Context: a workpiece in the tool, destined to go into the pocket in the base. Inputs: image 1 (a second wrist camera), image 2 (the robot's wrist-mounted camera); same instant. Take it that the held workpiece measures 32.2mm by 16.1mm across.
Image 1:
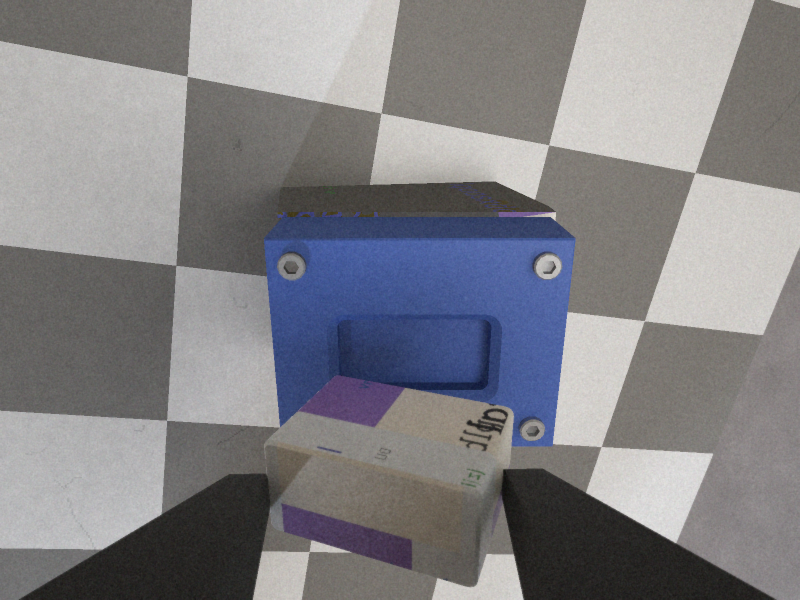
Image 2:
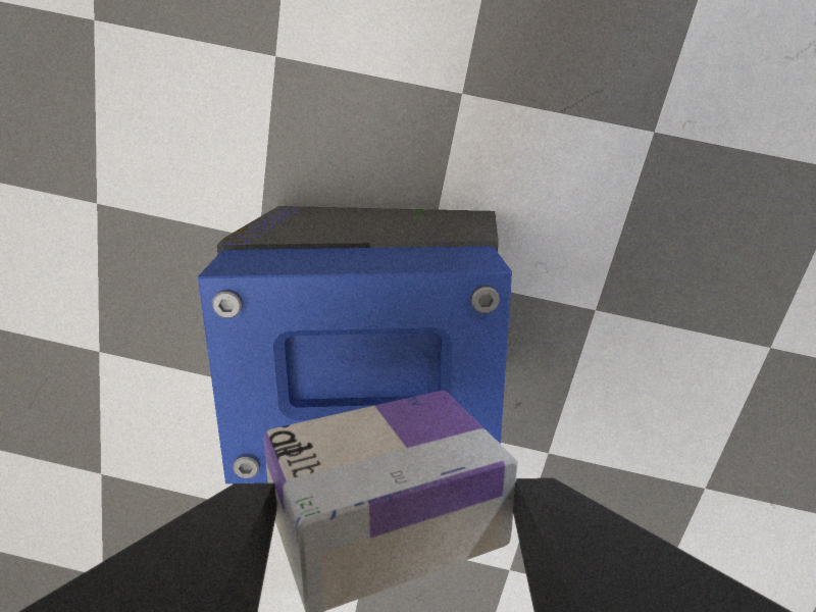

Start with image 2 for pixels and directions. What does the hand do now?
Tilt the workpiece's tail end 21 degrees left, pivoting on its leading end. Then slide it straight in.
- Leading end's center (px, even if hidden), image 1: (418, 430)
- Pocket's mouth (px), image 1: (414, 359)
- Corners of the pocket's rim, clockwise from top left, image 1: (336, 323), (493, 323), (488, 394), (339, 394)
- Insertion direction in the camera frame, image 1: [0.00, -0.35, 0.94]
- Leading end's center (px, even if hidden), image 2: (361, 448)
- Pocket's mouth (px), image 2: (364, 375)
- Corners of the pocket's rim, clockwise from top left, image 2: (282, 339), (442, 336), (441, 408), (288, 412)
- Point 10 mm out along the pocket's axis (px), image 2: (363, 398)
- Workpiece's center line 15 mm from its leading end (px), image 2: (396, 502)
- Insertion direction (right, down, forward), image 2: [-0.05, -0.35, 0.93]
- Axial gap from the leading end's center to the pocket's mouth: 27.0 mm
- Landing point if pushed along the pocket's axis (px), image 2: (364, 374)
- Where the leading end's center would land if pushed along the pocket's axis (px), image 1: (414, 360)
